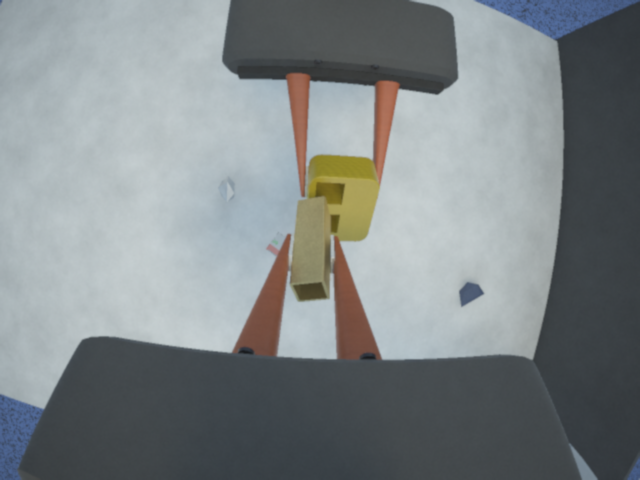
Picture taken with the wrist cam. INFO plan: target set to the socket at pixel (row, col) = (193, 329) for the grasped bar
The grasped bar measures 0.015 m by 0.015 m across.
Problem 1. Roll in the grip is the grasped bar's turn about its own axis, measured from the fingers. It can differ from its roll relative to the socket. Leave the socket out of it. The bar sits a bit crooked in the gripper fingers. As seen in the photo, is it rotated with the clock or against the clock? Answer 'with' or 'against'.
against
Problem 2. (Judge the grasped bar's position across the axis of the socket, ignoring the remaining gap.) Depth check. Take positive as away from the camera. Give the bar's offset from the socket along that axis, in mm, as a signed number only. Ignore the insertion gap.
+3.5
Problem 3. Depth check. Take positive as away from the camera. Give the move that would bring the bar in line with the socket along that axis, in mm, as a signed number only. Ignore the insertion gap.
-3.5
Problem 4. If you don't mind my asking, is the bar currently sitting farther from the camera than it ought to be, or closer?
farther
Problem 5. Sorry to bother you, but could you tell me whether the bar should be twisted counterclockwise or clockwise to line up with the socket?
Clockwise
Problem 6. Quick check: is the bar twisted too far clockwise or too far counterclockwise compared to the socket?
counterclockwise
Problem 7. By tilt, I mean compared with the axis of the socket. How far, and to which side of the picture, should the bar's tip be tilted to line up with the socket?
3° to the left
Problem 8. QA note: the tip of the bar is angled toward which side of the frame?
Right
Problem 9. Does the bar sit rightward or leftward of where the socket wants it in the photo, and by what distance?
Leftward, 8.6 mm
